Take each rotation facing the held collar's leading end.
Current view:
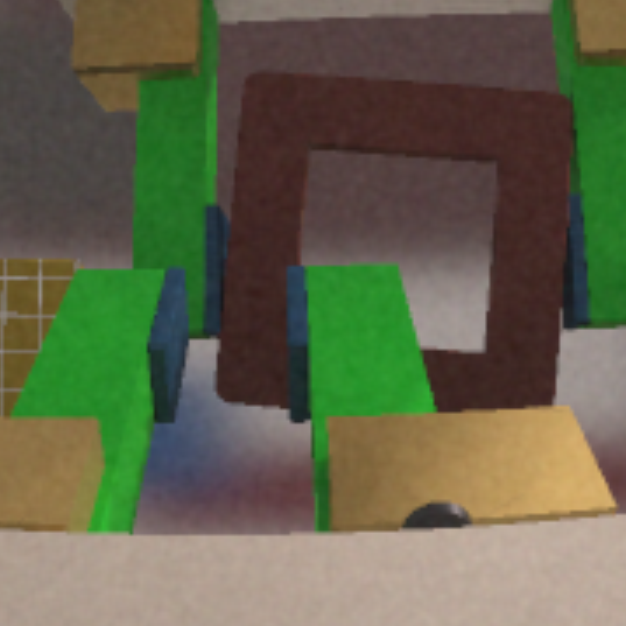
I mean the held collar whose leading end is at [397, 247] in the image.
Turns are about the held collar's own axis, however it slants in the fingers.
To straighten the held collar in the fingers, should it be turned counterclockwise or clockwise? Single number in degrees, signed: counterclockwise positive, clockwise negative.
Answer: 6
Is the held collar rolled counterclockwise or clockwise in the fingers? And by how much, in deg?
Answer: 6 degrees clockwise
